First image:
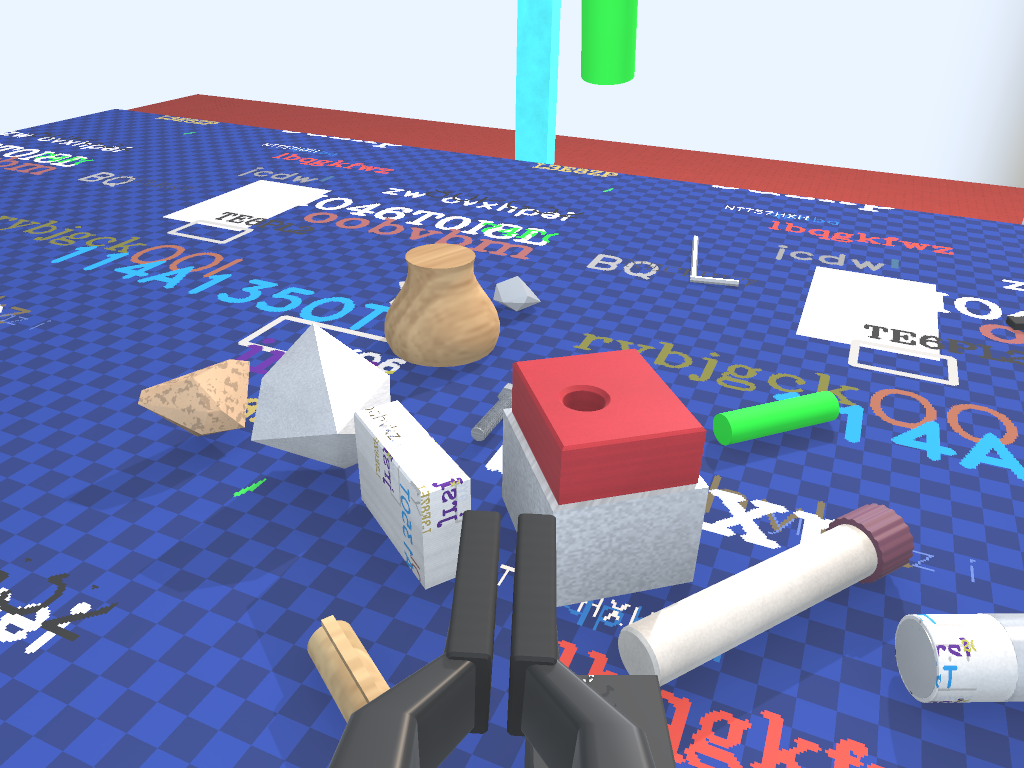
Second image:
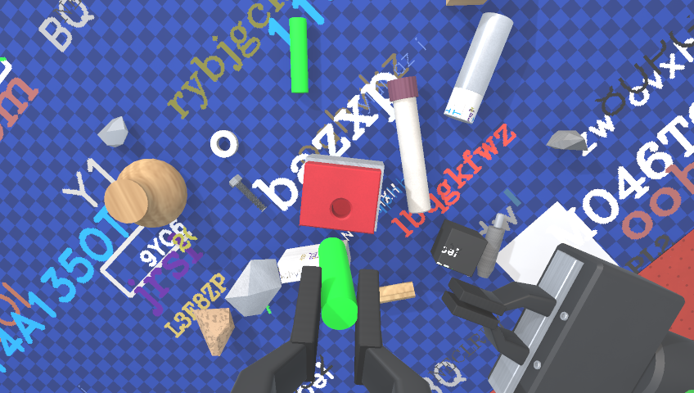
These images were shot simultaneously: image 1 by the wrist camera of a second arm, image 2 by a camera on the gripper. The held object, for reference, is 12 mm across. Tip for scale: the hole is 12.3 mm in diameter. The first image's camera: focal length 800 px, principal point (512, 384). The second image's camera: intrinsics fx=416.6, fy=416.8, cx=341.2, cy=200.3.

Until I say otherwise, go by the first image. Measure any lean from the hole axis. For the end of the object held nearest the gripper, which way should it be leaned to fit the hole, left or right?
right
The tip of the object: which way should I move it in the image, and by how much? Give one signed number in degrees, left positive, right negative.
3°
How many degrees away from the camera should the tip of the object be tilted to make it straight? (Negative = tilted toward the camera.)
-10°
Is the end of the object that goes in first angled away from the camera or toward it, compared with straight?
away
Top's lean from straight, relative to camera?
10° toward the camera.
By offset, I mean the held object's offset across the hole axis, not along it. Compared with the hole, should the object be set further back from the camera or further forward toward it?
Further back
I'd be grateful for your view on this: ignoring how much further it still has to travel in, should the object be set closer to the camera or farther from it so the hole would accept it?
farther
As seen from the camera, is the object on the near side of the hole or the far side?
near
